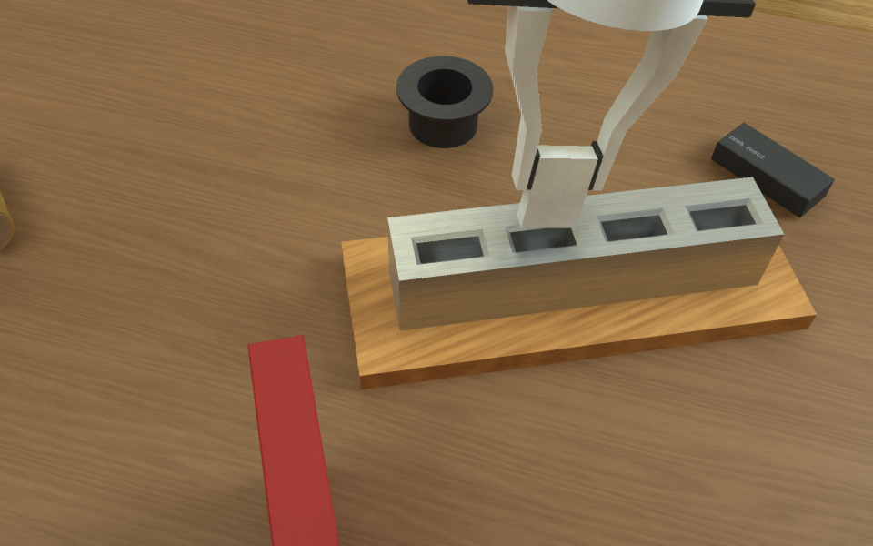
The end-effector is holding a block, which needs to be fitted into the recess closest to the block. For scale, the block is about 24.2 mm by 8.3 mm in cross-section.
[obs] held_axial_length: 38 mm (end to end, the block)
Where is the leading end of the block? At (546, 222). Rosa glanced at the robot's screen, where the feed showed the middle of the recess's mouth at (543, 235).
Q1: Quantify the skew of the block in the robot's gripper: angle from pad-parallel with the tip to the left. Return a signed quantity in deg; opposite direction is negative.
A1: 0
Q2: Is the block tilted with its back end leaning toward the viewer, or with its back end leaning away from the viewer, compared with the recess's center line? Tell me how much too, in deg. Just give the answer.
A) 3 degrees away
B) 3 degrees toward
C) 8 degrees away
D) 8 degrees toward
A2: C
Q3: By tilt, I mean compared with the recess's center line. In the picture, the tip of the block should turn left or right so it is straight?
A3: right
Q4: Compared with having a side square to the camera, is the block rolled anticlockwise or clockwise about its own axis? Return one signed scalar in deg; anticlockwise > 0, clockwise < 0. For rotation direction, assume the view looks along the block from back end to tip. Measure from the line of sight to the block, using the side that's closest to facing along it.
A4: 24
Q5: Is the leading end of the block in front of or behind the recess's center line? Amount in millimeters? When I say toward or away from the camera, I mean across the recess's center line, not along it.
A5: 0 mm
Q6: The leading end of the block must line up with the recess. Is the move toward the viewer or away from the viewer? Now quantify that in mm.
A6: 0 mm
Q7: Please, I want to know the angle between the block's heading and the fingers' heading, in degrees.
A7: 0 degrees
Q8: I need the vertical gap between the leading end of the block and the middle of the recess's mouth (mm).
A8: 8 mm
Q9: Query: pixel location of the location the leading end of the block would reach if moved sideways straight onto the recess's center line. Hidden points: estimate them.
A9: (546, 223)
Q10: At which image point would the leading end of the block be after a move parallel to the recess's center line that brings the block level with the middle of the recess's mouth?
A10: (543, 234)
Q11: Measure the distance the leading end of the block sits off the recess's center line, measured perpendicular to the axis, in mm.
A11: 0 mm
